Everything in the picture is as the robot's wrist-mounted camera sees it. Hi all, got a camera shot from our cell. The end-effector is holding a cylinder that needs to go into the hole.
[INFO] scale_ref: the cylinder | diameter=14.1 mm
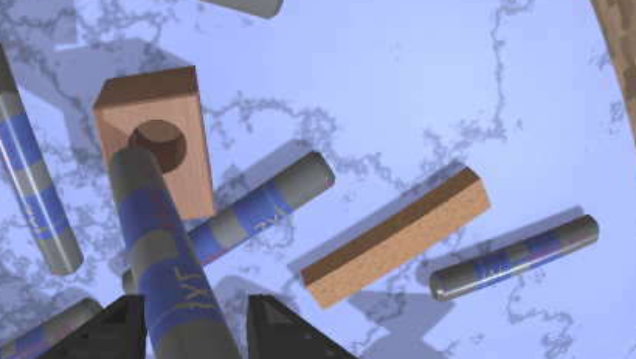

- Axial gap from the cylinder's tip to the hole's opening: 1.4 mm
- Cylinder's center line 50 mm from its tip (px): x=169, y=278
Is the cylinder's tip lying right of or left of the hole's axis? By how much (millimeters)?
Left, 6.4 mm
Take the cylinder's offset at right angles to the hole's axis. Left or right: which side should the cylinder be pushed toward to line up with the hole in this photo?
right
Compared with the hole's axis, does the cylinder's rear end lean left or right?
Right
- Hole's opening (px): x=157, y=147
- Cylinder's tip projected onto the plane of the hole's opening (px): x=131, y=163
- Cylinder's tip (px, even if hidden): x=131, y=165
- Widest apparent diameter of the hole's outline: 60 px
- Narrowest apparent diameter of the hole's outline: 55 px
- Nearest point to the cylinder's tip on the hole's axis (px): x=157, y=149
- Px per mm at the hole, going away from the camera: 3.3
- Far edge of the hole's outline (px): x=152, y=174
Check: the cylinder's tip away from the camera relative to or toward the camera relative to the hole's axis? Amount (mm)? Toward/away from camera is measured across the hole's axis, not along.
Away, 6.0 mm
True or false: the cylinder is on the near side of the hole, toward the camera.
False
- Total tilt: 14°
